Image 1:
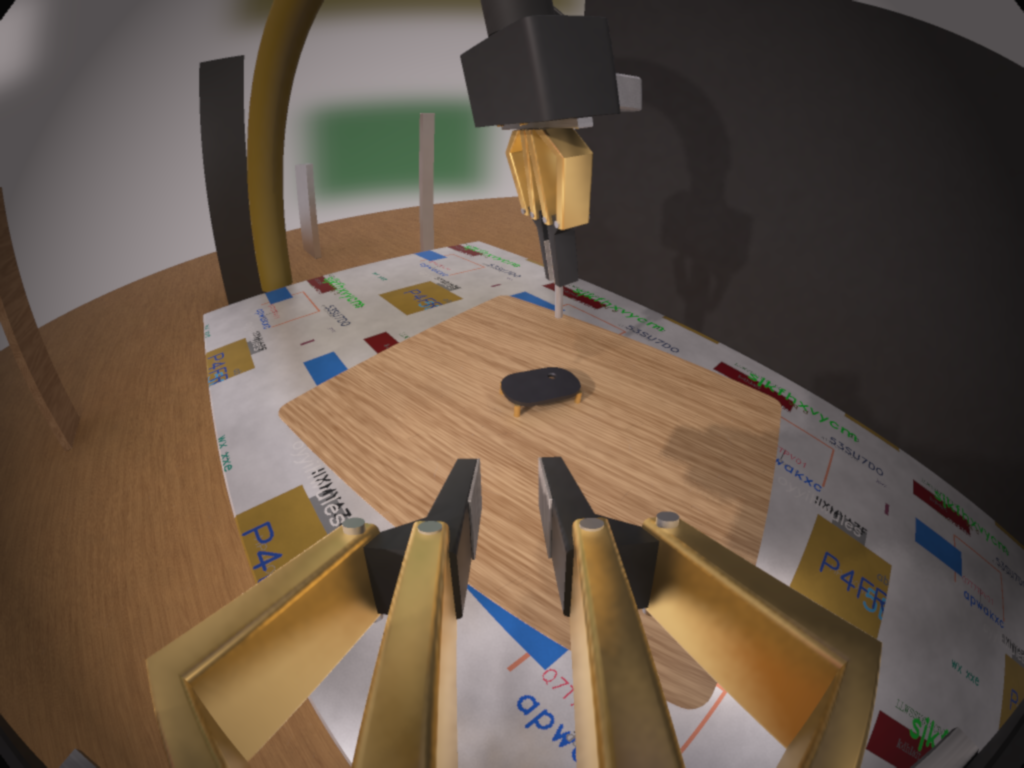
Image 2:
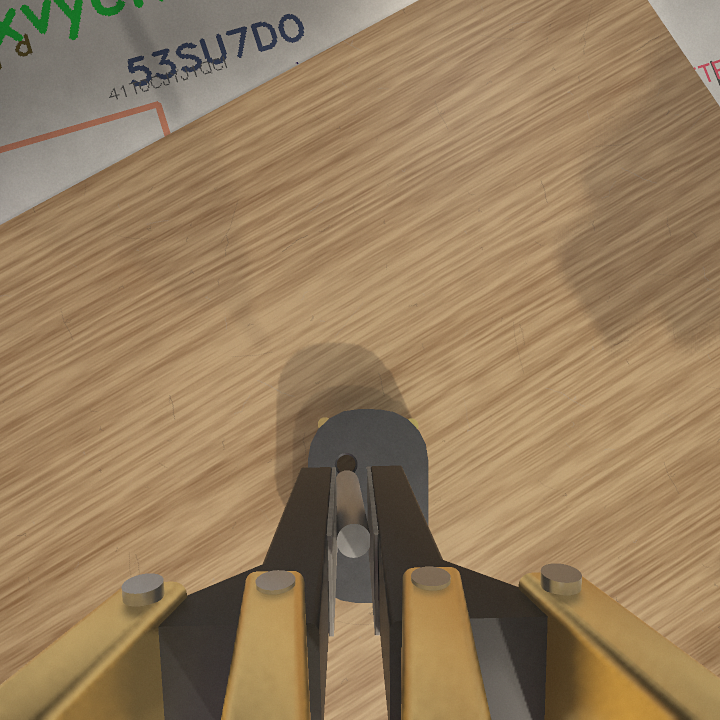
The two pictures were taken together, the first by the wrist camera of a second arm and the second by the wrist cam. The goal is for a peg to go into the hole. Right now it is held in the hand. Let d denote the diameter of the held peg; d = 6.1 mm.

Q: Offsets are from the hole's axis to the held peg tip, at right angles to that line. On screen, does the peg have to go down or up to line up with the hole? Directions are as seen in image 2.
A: Up
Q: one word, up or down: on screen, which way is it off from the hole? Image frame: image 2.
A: down
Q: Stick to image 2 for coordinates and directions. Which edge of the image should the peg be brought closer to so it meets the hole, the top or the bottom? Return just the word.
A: top
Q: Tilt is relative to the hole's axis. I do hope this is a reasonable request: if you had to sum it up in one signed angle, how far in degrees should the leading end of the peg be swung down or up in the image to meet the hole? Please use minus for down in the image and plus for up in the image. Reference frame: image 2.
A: -7°
